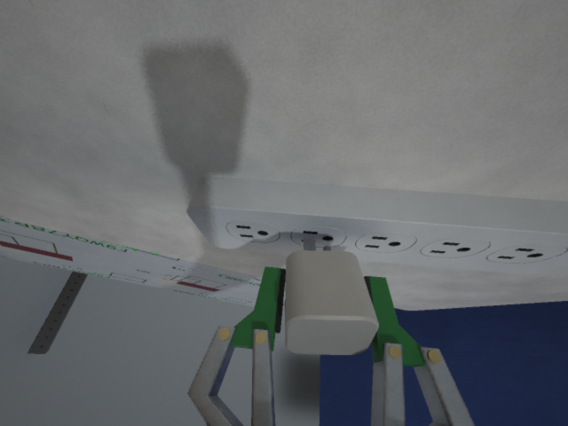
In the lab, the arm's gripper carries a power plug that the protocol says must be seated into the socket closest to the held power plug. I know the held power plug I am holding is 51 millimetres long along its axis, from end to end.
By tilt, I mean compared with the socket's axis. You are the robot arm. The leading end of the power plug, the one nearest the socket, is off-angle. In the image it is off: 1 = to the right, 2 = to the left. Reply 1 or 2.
2
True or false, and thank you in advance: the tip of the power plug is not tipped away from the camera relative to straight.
False
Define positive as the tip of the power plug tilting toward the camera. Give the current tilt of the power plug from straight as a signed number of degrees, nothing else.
-23
